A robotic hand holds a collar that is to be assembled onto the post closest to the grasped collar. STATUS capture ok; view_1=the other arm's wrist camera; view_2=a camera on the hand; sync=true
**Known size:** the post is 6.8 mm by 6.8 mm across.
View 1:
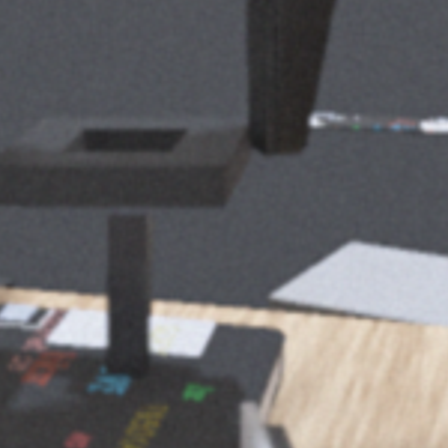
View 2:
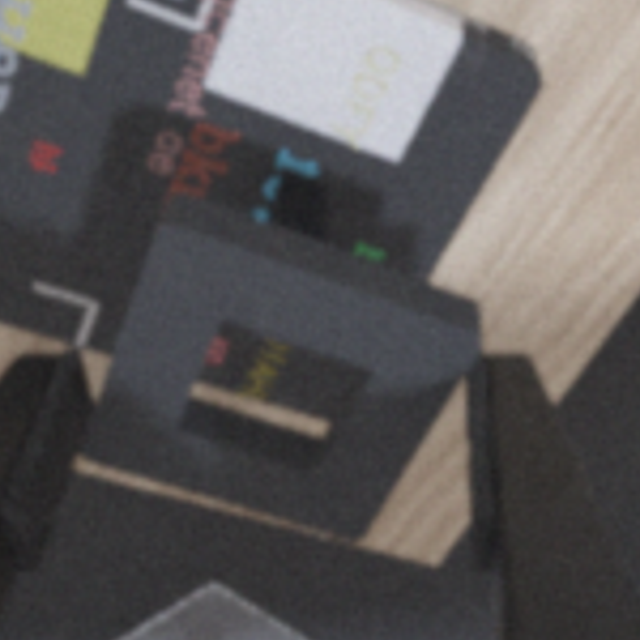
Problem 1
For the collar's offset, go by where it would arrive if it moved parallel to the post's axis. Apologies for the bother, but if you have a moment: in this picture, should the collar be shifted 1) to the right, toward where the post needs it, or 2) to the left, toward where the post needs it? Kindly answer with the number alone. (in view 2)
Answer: 1
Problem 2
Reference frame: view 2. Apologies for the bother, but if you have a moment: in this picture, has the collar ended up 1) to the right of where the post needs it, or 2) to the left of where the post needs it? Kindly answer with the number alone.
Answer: 2
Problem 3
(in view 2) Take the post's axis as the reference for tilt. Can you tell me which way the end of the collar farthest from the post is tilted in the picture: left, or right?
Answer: Left
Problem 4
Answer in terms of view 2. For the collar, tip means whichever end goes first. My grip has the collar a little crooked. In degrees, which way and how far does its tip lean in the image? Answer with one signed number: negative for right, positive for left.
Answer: -3°
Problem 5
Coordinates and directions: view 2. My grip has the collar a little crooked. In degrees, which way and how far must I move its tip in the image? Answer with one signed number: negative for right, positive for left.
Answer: 3°
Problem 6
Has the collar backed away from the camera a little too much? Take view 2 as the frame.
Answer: Yes
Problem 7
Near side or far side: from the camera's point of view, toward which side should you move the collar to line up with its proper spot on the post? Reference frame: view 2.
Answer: Near side
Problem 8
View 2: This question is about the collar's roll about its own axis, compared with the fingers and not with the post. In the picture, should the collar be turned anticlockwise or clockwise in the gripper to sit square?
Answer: anticlockwise
